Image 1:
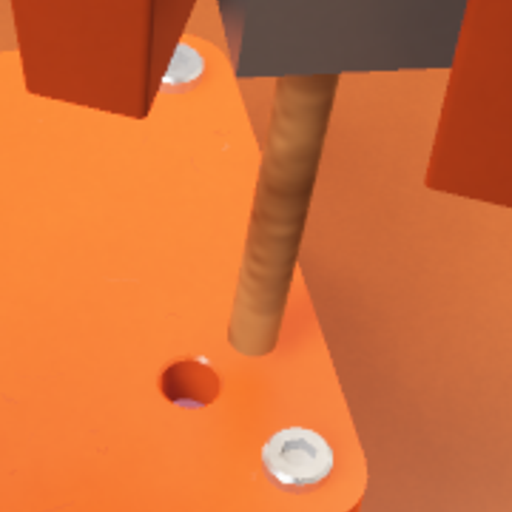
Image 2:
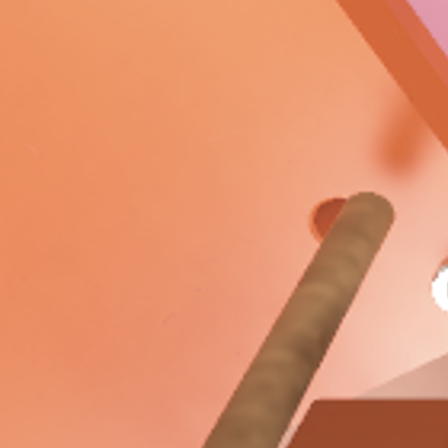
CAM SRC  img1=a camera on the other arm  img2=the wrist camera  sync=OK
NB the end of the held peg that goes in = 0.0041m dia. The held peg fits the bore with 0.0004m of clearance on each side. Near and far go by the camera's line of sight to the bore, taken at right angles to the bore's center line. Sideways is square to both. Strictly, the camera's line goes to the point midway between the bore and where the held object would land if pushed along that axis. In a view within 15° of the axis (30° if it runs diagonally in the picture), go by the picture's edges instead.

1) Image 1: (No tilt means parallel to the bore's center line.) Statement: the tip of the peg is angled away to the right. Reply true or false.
false

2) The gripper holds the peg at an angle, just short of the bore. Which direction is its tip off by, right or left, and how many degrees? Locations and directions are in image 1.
Left, 2.3 degrees

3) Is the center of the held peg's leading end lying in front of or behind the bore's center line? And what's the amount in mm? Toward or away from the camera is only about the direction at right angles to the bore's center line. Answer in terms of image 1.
Behind, 2.8 mm

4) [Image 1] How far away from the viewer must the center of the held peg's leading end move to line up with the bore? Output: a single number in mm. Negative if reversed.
-2.8

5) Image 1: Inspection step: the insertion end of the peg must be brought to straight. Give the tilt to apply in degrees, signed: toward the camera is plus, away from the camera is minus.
1.8°

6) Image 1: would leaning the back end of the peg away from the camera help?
yes

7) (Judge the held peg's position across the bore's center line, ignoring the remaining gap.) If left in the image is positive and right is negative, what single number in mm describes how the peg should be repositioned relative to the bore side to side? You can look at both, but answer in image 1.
+4.5 mm

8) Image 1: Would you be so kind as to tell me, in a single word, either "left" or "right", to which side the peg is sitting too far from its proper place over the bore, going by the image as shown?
right
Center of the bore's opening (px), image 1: (190, 381)
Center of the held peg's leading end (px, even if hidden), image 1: (251, 339)
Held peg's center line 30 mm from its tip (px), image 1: (309, 72)
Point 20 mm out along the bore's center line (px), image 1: (208, 212)
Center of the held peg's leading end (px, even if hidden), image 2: (370, 209)
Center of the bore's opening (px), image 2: (341, 225)
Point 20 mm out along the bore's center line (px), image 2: (226, 397)
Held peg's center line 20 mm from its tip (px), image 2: (271, 391)
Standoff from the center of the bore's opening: 2.9 mm
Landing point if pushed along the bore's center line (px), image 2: (383, 189)
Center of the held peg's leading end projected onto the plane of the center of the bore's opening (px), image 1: (248, 361)
